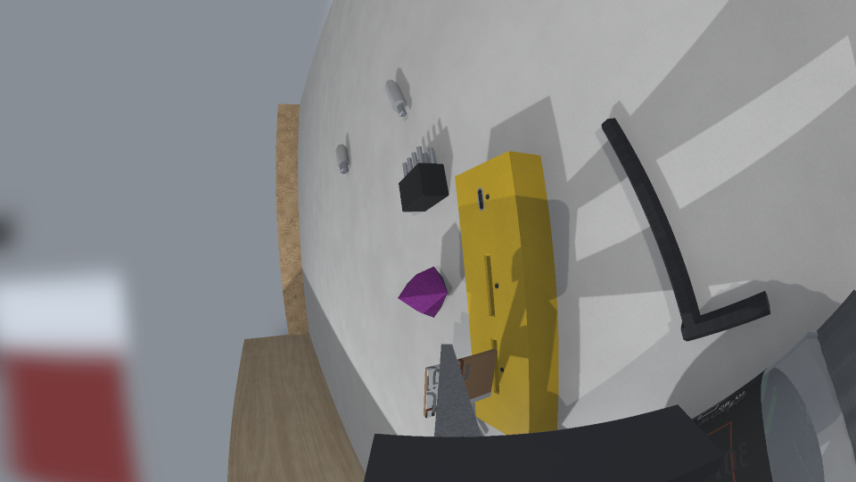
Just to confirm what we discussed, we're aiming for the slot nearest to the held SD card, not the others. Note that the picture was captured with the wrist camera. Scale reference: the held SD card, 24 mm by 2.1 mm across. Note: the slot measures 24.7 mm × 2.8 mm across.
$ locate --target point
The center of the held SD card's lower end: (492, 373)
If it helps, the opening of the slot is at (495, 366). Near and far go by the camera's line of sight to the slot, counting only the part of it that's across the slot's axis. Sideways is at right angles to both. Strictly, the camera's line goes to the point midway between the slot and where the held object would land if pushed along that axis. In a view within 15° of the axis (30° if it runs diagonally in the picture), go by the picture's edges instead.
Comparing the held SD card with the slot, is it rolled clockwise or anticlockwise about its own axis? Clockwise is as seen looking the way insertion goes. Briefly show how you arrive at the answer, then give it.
Across its leading end, its midline runs from (489, 394) to (496, 349)
Matched to the slot, that would run from (493, 397) to (491, 347)
So it's rolled about 15° clockwise
Answer: clockwise

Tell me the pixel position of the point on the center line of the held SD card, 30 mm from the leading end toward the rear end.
(430, 393)

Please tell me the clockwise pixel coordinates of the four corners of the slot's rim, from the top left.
(491, 339), (495, 340), (498, 393), (494, 391)

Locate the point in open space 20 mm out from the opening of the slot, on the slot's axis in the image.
(455, 380)

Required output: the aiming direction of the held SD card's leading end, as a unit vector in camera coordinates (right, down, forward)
[0.89, -0.06, 0.45]

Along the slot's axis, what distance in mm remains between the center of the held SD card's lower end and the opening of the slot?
2.4 mm

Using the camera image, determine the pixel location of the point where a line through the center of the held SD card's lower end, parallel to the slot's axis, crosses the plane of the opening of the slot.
(497, 371)
